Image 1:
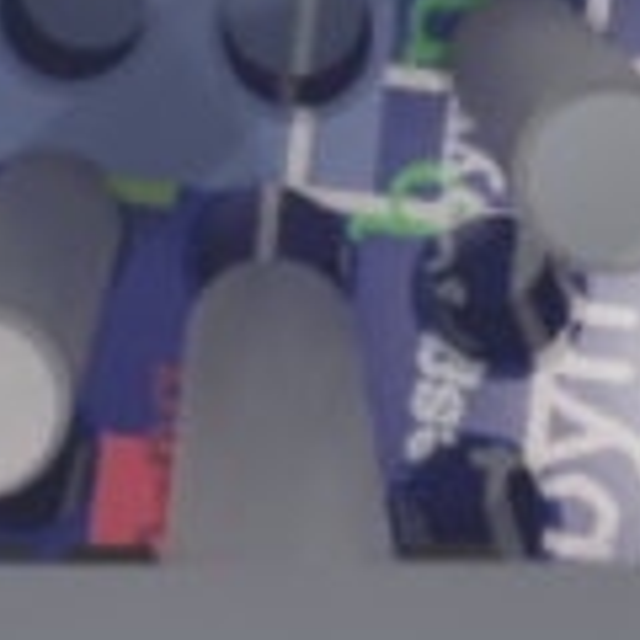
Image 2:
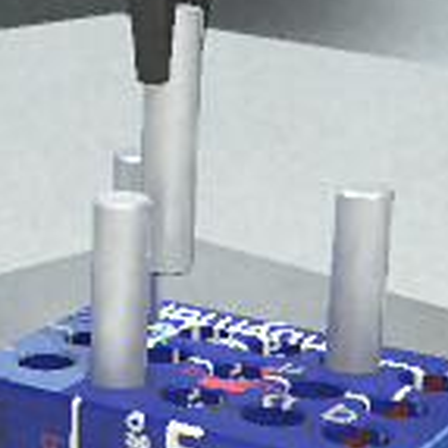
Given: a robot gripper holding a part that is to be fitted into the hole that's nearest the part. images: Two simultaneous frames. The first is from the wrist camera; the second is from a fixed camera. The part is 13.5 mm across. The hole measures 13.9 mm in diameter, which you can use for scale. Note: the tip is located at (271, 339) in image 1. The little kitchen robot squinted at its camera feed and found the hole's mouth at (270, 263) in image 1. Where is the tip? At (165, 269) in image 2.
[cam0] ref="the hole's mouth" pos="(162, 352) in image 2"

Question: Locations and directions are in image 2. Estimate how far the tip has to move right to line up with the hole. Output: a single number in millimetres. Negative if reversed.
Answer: 0.0
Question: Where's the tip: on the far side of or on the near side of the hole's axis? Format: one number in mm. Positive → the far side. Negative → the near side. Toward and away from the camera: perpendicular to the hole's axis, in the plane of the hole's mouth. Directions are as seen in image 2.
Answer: 0.0
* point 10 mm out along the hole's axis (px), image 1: (271, 296)
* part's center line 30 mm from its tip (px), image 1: (275, 490)
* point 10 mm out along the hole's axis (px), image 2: (163, 314)
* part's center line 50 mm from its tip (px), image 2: (172, 62)
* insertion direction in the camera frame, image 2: [-0.01, 0.93, 0.37]
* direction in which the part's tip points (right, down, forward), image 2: [-0.01, 0.93, 0.37]
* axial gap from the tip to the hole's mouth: 21.6 mm
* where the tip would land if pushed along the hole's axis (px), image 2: (162, 352)
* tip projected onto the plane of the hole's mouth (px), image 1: (270, 263)
